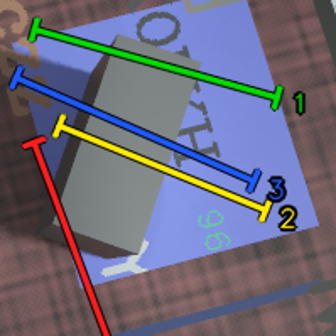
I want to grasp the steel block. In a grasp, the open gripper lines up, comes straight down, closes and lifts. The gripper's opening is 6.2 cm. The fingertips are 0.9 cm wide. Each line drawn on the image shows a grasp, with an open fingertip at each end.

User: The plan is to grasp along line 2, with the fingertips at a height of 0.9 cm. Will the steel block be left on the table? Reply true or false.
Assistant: false
